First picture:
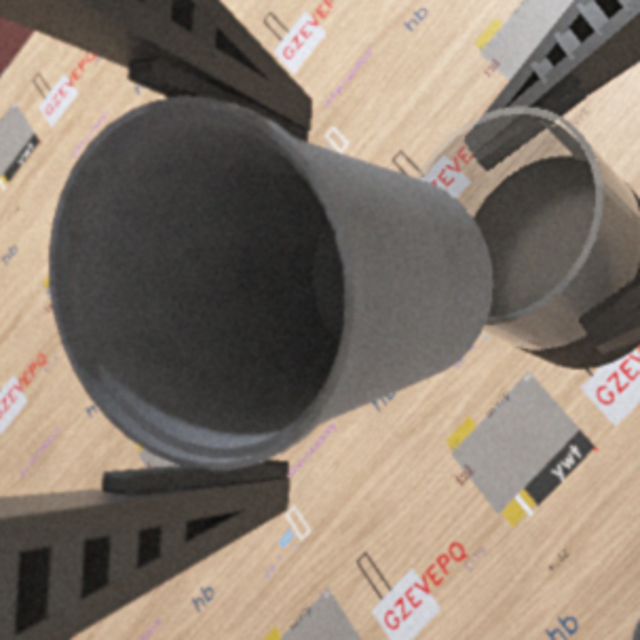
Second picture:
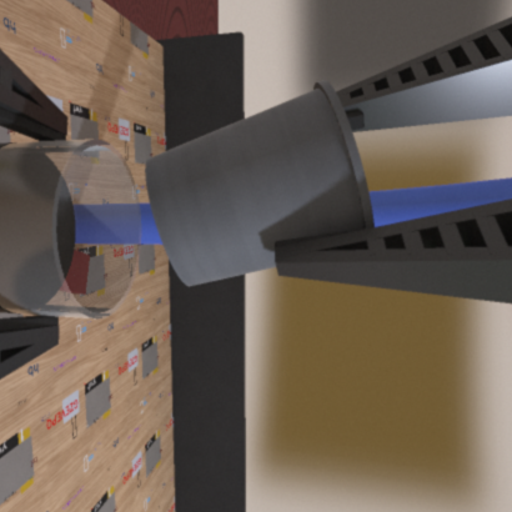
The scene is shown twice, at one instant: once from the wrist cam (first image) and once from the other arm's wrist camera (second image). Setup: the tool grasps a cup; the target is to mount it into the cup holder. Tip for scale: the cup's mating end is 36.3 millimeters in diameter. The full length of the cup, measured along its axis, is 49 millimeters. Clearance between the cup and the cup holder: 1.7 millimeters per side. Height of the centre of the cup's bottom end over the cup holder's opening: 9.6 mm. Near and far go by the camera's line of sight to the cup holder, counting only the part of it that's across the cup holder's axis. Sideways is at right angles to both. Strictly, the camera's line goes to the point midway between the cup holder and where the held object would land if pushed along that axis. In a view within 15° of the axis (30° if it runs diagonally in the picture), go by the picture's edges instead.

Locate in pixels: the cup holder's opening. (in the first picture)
[497, 213]

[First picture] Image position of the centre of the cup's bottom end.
[399, 280]

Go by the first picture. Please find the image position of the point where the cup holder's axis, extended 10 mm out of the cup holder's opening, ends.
[469, 193]

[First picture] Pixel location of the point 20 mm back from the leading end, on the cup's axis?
[331, 283]

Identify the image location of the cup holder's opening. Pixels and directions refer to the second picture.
[104, 230]

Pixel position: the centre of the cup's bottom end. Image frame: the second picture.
[171, 222]

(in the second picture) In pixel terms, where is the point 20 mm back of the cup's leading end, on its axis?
[241, 200]

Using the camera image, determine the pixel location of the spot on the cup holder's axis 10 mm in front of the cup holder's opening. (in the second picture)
[143, 230]

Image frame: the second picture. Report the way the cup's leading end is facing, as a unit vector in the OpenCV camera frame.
[-0.95, 0.28, 0.13]

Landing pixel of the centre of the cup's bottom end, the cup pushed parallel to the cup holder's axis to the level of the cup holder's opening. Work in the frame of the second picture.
[139, 222]

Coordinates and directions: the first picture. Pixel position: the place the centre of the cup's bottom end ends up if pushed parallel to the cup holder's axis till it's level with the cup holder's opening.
[430, 295]

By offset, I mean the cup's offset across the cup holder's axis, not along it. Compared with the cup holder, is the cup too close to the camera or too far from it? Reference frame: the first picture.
Too far

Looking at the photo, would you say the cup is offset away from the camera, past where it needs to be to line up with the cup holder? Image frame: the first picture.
Yes

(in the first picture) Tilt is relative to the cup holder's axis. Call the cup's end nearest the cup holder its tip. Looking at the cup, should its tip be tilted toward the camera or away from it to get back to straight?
toward

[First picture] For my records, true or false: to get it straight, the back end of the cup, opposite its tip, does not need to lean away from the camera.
False

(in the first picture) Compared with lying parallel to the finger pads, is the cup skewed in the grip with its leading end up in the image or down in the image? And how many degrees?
9.8 degrees up
